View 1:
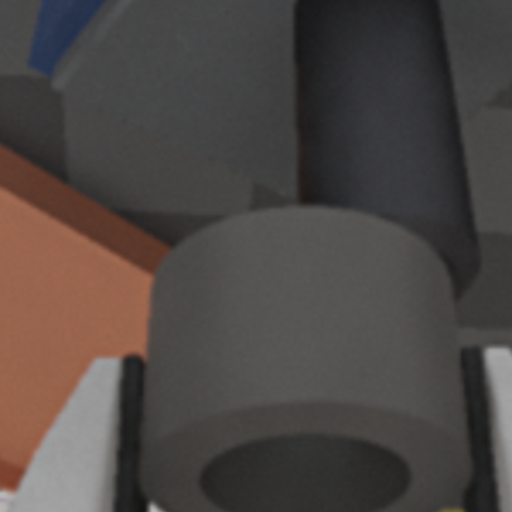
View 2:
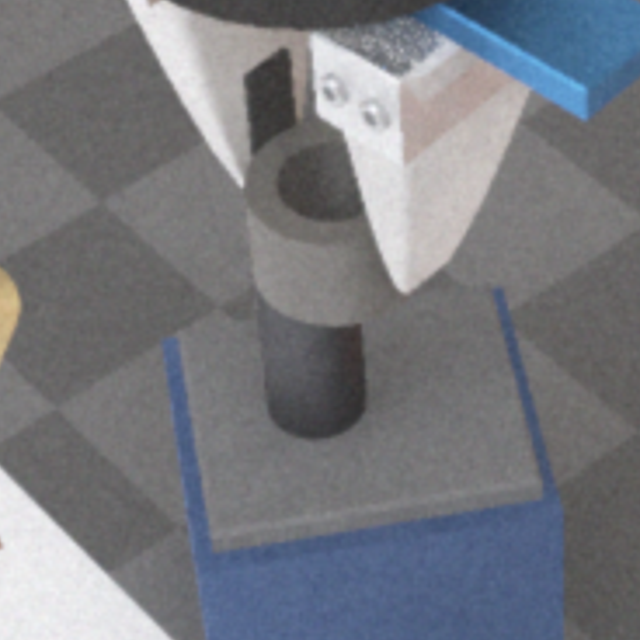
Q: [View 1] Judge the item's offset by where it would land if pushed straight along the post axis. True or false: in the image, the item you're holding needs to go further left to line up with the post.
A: False
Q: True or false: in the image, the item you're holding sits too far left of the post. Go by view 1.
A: True
